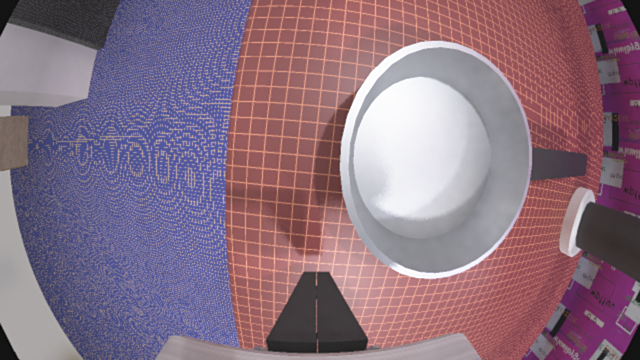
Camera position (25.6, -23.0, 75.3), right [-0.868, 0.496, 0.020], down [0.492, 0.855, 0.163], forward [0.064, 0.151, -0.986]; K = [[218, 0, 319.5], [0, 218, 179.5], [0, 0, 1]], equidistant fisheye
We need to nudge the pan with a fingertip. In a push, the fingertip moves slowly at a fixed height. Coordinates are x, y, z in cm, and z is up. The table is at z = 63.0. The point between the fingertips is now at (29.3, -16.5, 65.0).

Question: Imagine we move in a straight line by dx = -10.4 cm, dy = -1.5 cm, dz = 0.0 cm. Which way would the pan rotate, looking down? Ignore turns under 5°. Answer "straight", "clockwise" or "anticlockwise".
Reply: straight
